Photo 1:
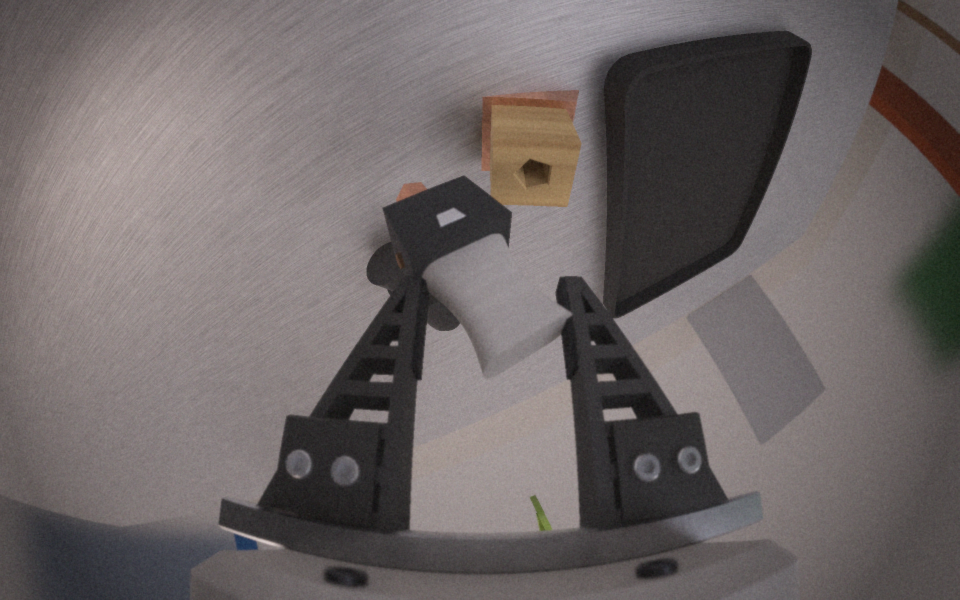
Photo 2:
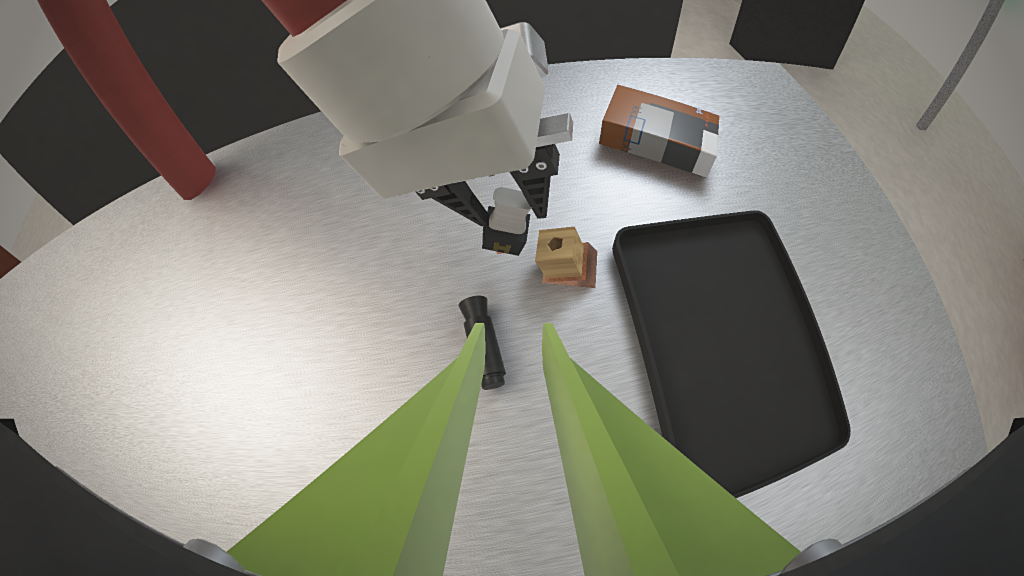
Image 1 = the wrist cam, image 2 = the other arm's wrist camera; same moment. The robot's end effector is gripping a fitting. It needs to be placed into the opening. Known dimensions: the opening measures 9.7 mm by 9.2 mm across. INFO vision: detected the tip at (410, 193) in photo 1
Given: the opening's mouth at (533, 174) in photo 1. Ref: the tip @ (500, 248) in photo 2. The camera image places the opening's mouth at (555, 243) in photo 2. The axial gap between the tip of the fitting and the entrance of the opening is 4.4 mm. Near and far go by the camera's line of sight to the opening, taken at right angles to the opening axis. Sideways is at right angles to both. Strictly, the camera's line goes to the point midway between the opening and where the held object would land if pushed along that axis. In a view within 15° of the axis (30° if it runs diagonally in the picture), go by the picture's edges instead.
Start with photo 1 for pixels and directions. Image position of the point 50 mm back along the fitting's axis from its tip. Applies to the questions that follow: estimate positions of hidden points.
(521, 334)
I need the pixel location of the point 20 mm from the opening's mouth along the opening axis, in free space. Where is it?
(542, 224)
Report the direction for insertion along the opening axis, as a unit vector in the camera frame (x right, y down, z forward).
[0.00, -0.82, 0.57]
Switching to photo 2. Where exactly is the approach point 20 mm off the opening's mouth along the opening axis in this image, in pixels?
(543, 223)
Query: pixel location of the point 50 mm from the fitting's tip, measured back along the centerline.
(513, 201)
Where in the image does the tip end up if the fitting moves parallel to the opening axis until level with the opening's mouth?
(503, 252)
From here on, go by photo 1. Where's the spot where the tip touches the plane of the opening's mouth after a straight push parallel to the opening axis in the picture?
(412, 183)
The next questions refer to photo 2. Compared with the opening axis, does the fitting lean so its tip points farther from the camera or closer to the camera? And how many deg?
farther, 21 degrees
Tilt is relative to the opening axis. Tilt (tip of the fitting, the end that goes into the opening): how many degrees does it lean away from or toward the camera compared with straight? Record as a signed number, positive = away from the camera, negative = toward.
21°
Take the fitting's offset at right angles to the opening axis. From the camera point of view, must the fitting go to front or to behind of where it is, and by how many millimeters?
To front, 16.6 mm
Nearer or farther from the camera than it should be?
farther
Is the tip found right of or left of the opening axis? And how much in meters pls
left, 0.0291 m
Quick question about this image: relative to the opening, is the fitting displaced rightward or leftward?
It's displaced leftward.
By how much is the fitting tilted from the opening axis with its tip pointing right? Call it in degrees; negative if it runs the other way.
-25
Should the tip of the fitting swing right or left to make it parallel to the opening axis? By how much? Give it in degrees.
right, 25 degrees
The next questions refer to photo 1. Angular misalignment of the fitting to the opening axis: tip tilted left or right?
left
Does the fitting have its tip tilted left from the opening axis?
yes
